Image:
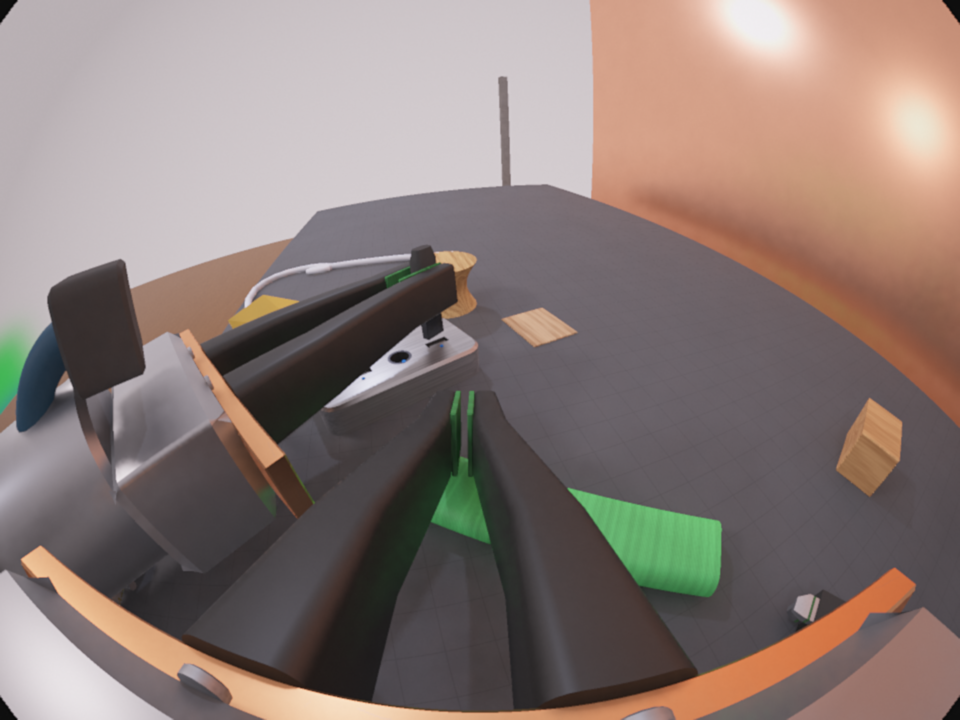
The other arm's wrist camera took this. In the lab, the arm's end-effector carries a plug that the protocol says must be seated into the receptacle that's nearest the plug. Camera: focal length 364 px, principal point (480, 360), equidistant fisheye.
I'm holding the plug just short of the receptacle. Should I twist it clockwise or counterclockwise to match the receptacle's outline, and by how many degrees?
Clockwise, 17.0 degrees.
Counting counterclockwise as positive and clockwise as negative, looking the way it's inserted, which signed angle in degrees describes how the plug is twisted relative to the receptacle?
17.0°
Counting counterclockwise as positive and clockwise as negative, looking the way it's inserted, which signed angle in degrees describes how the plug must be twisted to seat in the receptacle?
-17.0°
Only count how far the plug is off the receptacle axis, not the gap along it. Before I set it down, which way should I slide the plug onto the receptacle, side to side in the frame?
Right
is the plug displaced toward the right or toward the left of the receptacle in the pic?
toward the left
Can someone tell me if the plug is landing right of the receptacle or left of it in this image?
It's landing left of it.
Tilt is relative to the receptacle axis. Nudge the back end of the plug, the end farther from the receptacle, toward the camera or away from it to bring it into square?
Toward the camera
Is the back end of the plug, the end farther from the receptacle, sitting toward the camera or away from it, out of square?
Away from it
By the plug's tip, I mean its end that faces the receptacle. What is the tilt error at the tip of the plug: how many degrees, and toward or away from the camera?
2.4° toward the camera
